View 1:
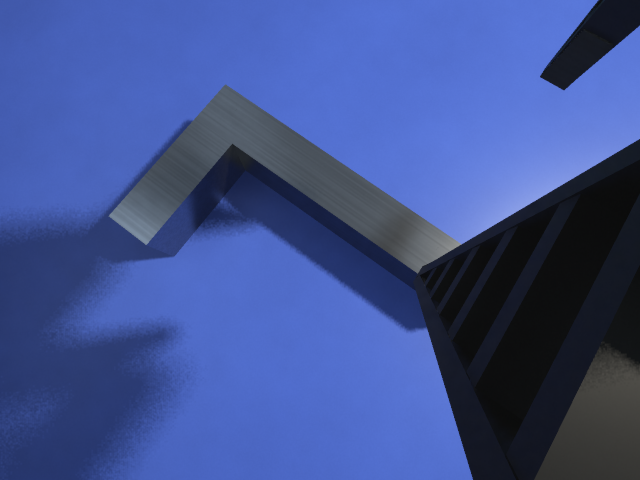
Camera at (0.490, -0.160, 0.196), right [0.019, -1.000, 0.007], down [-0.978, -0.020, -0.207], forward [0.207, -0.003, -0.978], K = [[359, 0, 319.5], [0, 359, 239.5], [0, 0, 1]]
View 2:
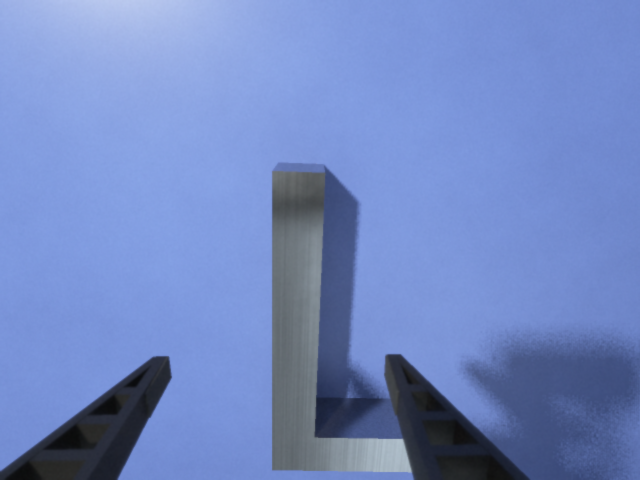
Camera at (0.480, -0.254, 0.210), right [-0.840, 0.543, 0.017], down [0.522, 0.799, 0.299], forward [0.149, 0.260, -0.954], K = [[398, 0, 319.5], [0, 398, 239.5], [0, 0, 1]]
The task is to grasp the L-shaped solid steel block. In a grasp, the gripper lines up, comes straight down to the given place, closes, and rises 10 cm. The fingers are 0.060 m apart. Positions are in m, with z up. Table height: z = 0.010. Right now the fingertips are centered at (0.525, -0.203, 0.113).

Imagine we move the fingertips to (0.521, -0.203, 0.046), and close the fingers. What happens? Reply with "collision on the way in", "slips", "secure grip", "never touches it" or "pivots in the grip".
never touches it

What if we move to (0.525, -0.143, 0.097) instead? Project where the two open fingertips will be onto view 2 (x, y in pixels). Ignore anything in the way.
(293, 459) and (460, 457)

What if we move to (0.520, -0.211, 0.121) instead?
(154, 352) and (389, 350)

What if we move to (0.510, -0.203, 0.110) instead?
(217, 333) and (428, 331)

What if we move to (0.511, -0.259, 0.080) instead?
(128, 155) and (317, 155)
